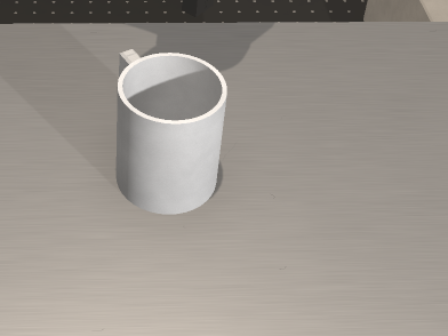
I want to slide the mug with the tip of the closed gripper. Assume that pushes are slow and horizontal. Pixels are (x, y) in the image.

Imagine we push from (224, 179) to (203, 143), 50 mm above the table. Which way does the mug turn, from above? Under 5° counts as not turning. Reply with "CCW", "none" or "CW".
CCW
